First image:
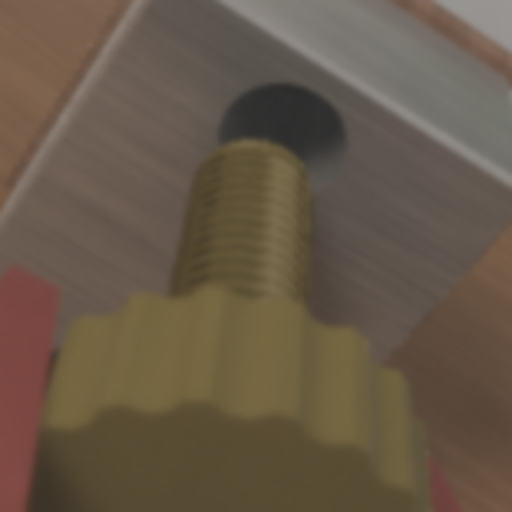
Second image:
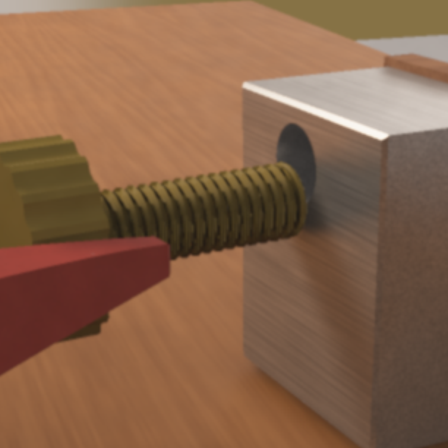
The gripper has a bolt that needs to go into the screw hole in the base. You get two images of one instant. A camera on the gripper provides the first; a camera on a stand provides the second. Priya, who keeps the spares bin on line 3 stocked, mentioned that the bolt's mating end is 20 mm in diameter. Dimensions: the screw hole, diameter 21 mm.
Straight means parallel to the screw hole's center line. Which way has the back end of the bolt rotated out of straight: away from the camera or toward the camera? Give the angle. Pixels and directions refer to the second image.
Toward the camera, 2°
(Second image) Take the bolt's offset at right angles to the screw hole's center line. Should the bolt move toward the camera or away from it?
toward
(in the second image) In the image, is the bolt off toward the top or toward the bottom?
Bottom
